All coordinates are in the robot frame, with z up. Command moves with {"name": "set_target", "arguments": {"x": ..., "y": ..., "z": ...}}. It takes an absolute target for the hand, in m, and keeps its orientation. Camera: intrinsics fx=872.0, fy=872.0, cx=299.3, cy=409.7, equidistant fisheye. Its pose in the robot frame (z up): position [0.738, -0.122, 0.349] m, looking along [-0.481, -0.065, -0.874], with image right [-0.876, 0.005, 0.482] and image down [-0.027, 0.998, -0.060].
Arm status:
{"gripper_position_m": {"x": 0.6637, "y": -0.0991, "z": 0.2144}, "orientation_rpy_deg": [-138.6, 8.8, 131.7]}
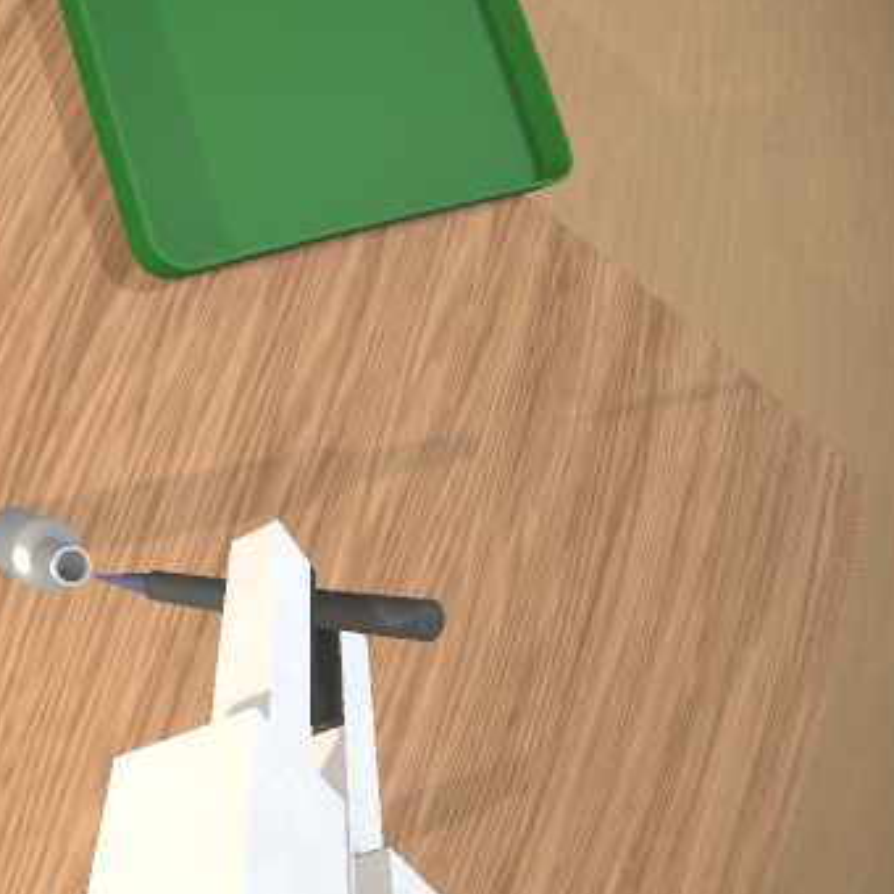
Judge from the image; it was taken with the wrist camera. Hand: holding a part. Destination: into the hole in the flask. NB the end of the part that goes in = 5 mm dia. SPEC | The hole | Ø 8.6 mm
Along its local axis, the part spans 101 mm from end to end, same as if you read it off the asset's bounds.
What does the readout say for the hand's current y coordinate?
-0.0991
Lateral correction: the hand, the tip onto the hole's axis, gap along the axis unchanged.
{"name": "set_target", "arguments": {"x": 0.6637, "y": -0.0990, "z": 0.2144}}
